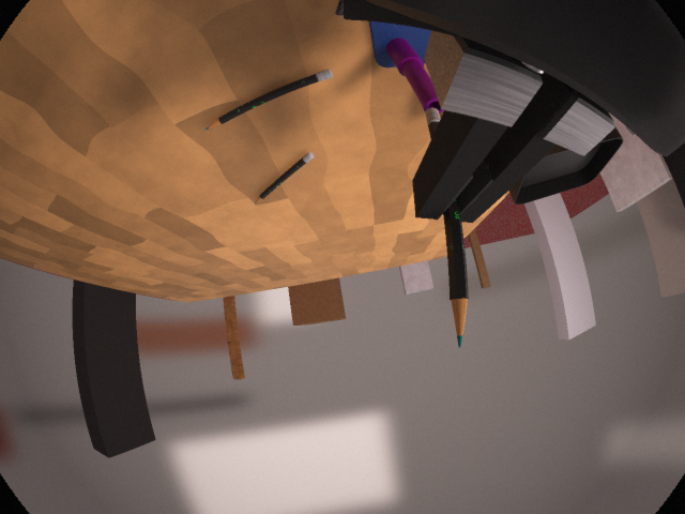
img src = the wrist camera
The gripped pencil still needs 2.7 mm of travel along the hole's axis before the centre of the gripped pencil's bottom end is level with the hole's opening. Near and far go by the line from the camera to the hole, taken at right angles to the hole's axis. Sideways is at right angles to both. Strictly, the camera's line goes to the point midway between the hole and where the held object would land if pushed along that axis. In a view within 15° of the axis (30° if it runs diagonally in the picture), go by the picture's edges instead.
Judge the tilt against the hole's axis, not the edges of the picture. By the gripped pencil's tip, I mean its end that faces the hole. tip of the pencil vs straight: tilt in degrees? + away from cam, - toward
+8°

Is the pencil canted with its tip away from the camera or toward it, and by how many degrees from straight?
Tip away from the camera, 8°

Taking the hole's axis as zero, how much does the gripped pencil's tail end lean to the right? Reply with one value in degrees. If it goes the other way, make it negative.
-9

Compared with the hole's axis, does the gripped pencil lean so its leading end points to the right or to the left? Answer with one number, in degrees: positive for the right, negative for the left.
+9
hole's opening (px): (435, 107)
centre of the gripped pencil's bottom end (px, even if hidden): (431, 111)
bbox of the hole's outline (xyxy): [428, 101, 442, 112]
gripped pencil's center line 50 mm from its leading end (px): (447, 186)
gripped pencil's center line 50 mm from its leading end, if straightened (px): (466, 188)
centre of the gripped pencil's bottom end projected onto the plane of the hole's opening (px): (429, 108)
